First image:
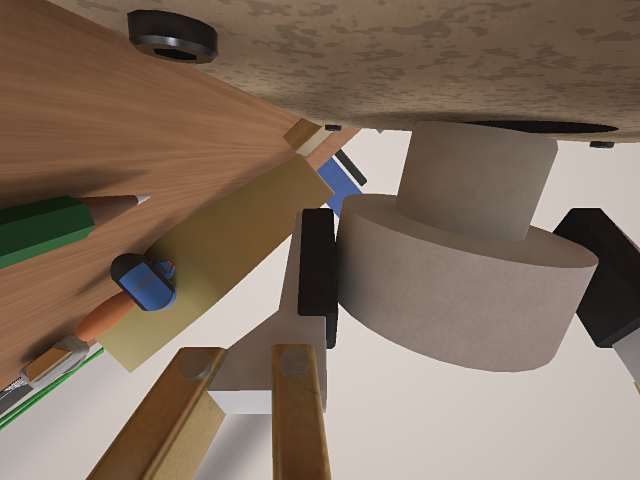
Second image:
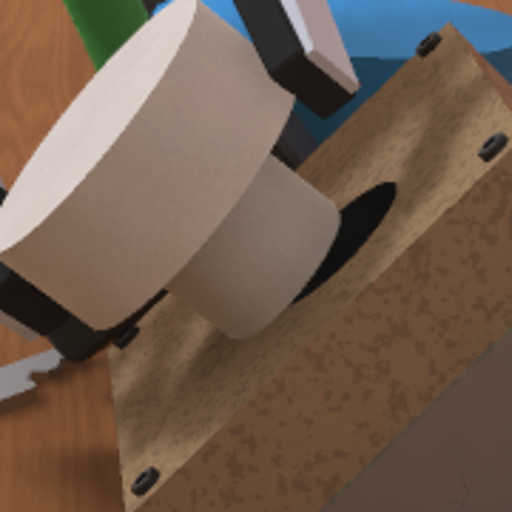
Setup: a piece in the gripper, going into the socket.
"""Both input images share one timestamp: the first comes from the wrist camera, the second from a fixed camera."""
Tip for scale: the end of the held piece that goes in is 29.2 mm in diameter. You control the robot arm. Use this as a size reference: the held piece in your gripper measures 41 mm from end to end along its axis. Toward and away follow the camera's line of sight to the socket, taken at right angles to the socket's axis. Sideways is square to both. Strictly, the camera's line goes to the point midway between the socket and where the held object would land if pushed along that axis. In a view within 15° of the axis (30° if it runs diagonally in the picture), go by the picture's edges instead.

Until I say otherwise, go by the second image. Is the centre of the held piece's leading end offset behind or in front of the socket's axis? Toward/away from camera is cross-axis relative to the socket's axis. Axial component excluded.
behind
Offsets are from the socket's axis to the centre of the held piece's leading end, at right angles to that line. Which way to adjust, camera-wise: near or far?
Near.
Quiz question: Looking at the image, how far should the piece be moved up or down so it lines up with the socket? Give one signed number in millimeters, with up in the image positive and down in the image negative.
+9.3 mm
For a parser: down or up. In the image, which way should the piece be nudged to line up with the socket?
up
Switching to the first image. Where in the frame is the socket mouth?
(527, 127)
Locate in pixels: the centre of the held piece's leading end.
(481, 131)
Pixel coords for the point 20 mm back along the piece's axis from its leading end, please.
(455, 219)
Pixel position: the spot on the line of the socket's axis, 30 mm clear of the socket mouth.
(496, 258)
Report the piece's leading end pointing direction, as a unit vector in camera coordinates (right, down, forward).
[0.16, -0.94, -0.31]
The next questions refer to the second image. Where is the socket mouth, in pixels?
(334, 244)
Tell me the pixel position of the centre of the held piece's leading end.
(287, 275)
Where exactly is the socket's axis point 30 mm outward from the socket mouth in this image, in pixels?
(203, 120)
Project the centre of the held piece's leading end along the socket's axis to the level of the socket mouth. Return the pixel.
(294, 280)
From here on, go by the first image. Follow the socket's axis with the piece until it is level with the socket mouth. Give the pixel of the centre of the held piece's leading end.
(483, 124)
